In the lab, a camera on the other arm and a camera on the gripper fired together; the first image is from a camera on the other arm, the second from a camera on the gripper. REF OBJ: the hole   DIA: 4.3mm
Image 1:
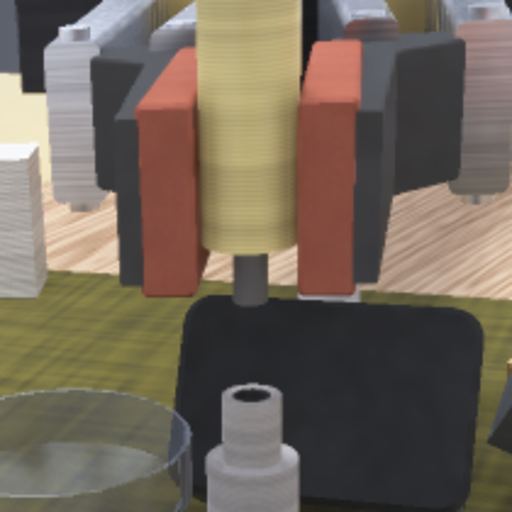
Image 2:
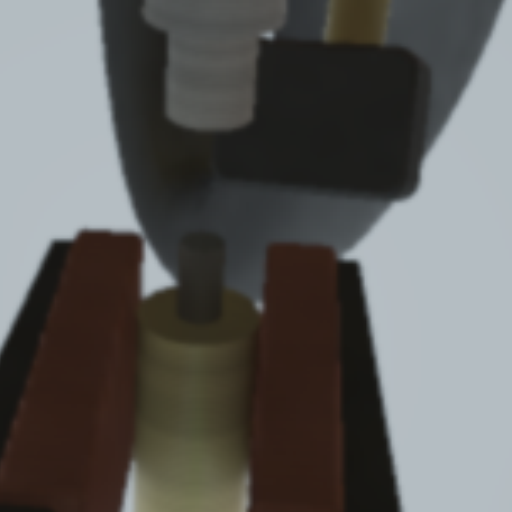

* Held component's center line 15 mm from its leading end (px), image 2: (195, 387)
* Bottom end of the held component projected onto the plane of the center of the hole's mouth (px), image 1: (251, 395)
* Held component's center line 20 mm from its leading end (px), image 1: (249, 127)
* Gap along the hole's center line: 11.8 mm
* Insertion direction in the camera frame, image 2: [0.04, -0.85, -0.53]
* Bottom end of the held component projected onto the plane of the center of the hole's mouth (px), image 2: (209, 113)
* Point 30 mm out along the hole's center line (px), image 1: (249, 143)
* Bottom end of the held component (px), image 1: (250, 301)
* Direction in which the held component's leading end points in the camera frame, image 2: [0.04, -0.85, -0.53]
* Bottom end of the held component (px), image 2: (202, 241)
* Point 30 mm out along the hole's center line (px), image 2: (193, 416)
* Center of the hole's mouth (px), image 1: (251, 395)
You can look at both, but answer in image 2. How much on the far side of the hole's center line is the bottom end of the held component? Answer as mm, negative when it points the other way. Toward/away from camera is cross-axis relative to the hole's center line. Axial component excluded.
0.0
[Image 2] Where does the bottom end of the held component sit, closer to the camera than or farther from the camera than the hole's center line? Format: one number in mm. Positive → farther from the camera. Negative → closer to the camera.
0.0
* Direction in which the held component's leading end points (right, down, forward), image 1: [0.08, 0.91, 0.40]
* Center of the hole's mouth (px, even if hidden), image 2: (209, 113)
